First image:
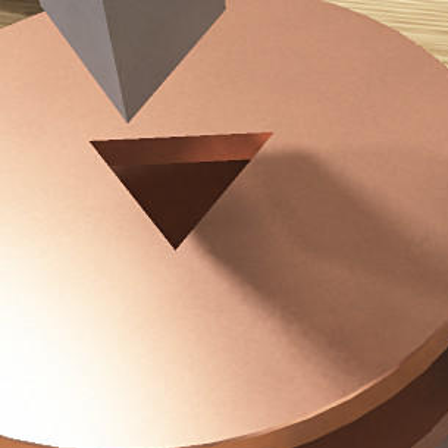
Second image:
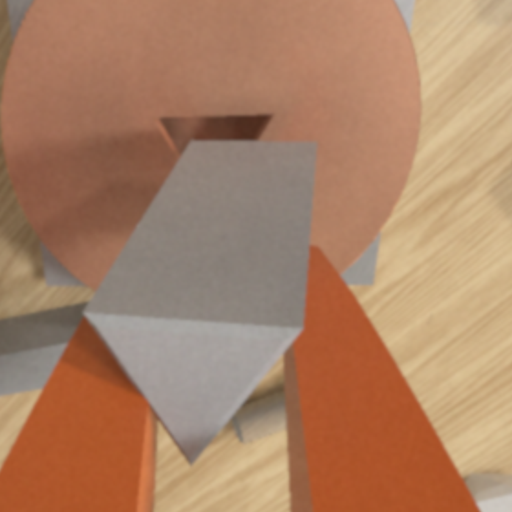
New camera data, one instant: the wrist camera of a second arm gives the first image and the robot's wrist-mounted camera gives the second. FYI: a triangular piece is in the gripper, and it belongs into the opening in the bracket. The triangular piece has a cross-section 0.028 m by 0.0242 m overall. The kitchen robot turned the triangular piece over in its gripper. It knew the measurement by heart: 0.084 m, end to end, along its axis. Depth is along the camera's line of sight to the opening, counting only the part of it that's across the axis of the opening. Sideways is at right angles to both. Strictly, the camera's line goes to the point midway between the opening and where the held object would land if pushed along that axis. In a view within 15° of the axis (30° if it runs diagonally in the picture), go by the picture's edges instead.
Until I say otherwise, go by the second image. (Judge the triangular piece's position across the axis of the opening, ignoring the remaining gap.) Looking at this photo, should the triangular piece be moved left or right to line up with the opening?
It should be moved left.

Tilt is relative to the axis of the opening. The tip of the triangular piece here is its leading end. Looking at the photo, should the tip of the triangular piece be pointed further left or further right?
It should be pointed further left.

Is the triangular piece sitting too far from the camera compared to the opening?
Yes
